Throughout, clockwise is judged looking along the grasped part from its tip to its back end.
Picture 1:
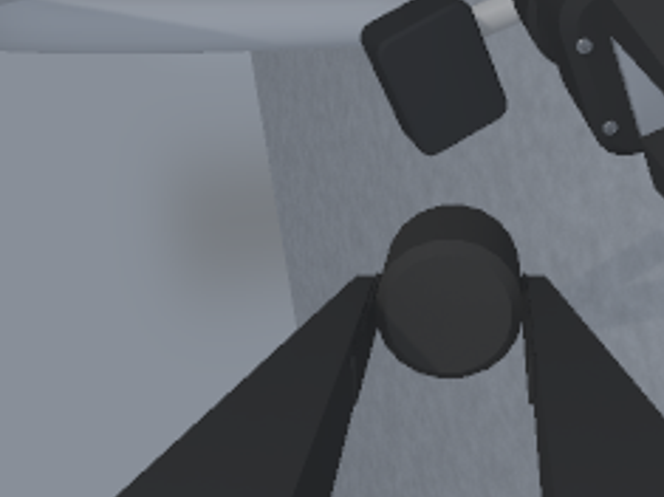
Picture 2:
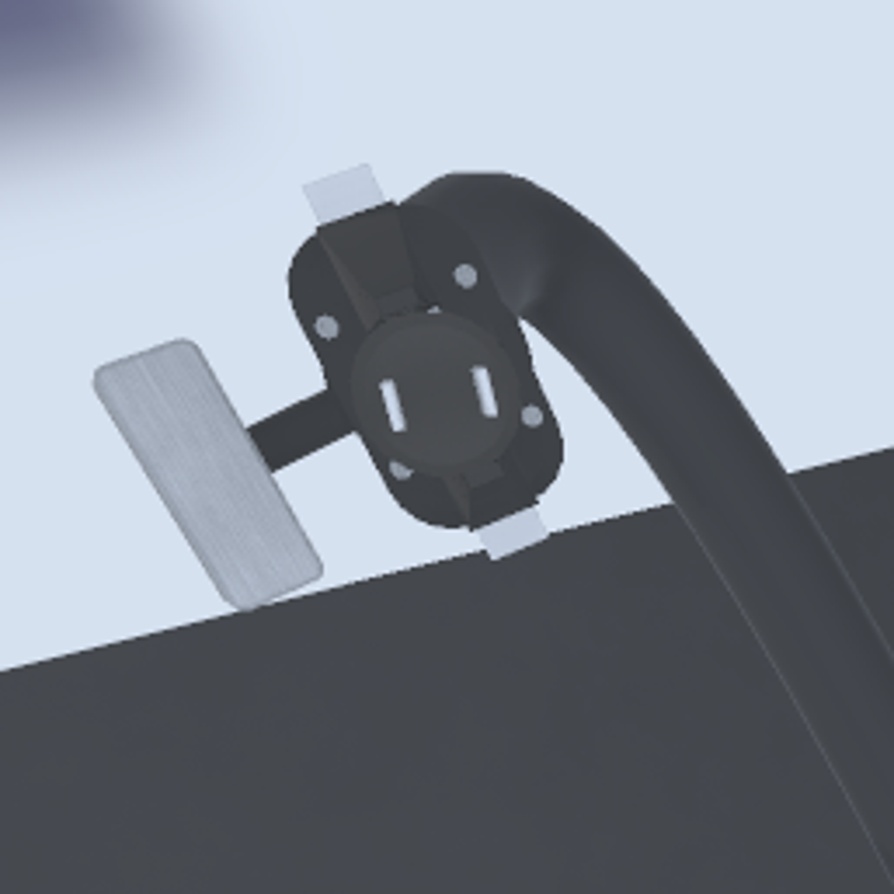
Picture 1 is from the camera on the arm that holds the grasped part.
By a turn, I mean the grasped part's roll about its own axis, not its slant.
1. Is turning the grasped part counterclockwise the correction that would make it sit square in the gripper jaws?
yes

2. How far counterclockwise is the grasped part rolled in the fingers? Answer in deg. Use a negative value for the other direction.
-12

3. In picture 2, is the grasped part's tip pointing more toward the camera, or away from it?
toward
